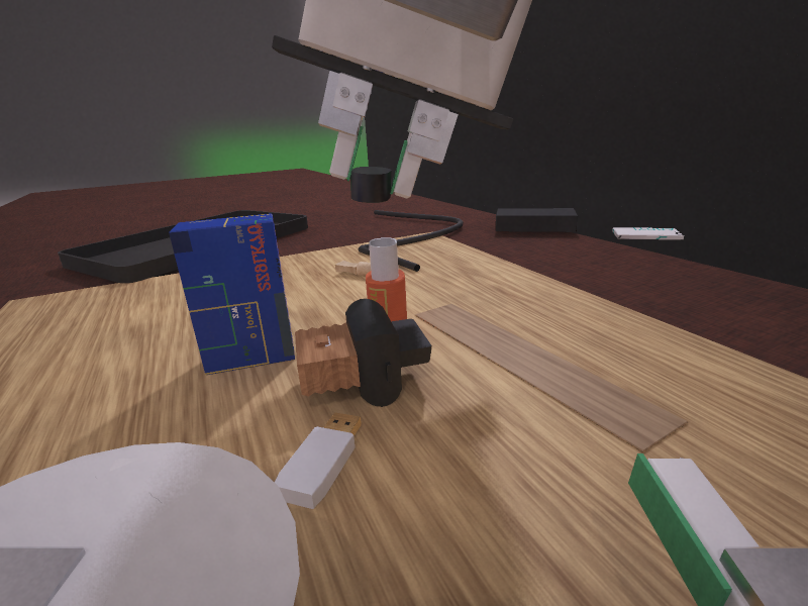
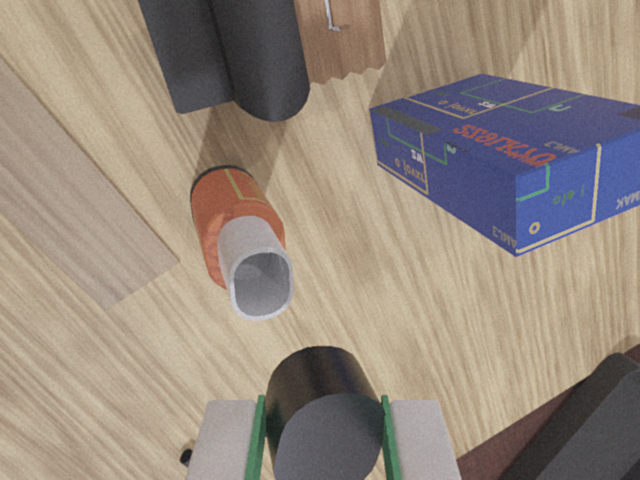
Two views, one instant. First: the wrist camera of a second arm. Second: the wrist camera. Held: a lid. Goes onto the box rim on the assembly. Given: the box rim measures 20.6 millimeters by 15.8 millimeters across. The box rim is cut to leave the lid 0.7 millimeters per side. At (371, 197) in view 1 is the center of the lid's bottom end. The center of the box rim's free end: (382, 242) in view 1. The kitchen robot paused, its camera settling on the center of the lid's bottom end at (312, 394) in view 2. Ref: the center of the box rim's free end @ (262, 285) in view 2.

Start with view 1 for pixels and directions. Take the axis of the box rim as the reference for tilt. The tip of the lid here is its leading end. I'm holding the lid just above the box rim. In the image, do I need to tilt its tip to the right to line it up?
Yes
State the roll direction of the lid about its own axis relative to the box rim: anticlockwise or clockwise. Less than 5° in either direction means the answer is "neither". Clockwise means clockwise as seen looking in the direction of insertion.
Clockwise
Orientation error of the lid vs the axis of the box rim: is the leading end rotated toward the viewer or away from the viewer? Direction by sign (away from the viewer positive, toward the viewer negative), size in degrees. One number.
4
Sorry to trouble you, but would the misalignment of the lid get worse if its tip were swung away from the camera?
Yes
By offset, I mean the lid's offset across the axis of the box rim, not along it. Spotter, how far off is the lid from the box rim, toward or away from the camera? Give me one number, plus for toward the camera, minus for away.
-16.5 mm
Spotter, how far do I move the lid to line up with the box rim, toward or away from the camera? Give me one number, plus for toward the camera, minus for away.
+16.5 mm
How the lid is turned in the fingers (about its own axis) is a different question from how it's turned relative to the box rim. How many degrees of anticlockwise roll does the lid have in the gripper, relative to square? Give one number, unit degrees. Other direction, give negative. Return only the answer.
-13
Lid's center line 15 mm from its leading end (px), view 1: (371, 171)
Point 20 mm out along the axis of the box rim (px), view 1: (380, 206)
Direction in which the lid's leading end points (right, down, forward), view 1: [-0.04, 0.90, 0.43]
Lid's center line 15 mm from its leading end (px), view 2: (330, 446)
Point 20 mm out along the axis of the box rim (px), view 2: (284, 333)
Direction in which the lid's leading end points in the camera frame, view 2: [-0.26, -0.37, 0.90]
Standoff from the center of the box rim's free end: 22.7 mm
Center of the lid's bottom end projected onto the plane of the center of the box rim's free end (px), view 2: (285, 334)
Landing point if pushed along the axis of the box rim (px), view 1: (373, 236)
